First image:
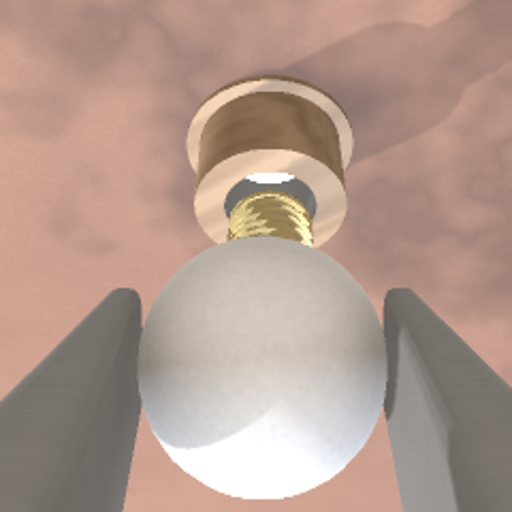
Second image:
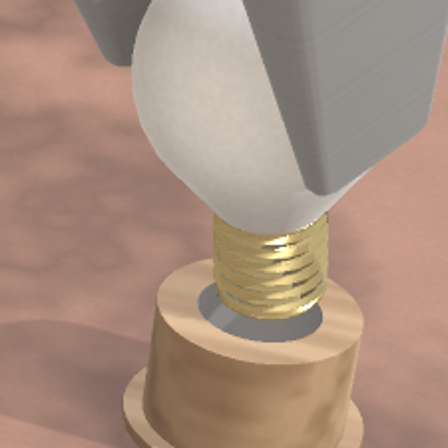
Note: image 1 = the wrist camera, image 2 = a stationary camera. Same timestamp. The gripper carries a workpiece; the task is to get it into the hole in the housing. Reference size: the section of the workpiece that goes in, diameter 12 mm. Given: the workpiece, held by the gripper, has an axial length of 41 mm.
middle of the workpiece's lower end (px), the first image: (271, 224)
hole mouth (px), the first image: (270, 206)
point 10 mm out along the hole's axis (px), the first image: (271, 260)
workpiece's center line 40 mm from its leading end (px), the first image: (256, 449)
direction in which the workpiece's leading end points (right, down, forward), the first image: [0.05, -0.40, 0.92]
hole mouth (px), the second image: (260, 309)
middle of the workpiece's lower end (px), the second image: (270, 285)
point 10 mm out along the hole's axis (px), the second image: (273, 226)
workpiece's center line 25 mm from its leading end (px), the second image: (270, 94)
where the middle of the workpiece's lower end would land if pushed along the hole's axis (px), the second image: (267, 306)
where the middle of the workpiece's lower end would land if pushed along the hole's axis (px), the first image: (270, 212)
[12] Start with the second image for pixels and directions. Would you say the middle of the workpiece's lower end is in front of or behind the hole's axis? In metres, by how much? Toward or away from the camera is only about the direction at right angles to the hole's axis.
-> behind, 0.001 m
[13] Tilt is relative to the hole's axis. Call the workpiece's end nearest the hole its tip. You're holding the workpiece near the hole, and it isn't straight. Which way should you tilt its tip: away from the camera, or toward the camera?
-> toward
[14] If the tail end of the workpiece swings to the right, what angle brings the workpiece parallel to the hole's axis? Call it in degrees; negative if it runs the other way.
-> 7
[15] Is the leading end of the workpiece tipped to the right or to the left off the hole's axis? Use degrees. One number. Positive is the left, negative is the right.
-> -7
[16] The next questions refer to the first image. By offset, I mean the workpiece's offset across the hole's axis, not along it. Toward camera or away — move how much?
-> 1 mm toward the camera.
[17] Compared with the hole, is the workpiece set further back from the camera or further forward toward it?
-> Further back
